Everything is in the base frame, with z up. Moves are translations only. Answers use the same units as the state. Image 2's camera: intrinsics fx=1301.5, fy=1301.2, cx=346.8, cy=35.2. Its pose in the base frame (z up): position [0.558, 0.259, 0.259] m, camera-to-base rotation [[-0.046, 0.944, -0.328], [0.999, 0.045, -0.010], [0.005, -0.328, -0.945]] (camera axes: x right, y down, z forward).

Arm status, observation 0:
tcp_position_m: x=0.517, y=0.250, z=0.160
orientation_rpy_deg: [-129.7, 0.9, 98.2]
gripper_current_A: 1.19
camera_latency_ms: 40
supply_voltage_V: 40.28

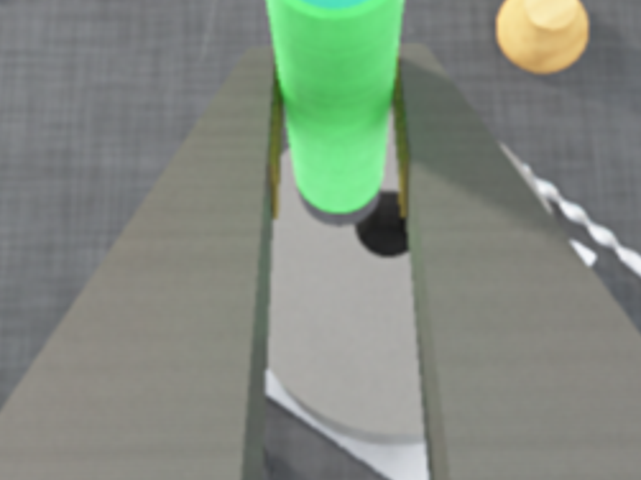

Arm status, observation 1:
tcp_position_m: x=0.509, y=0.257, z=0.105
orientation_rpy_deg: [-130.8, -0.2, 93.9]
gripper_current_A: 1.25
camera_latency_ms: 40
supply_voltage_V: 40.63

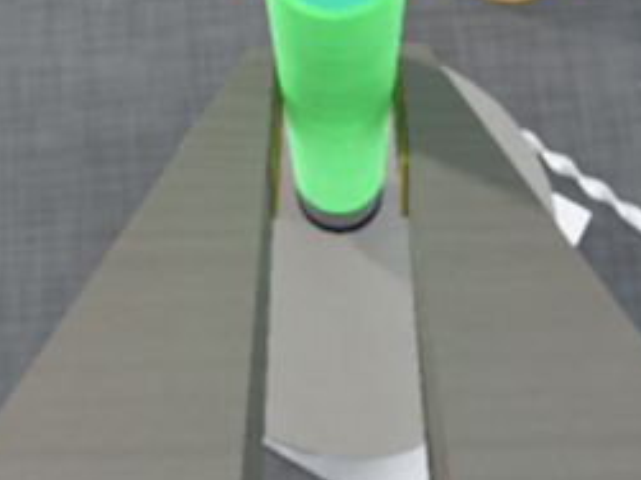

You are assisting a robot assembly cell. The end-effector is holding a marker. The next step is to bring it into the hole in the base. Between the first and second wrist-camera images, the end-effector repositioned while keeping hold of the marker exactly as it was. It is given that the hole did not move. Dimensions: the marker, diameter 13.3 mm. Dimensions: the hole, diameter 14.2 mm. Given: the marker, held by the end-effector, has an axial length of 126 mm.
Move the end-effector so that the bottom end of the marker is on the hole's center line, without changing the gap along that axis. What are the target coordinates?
x=0.509, y=0.257, z=0.105
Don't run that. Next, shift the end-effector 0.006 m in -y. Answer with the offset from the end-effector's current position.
x=0.000, y=-0.006, z=0.000
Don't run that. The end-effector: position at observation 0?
x=0.517, y=0.250, z=0.160
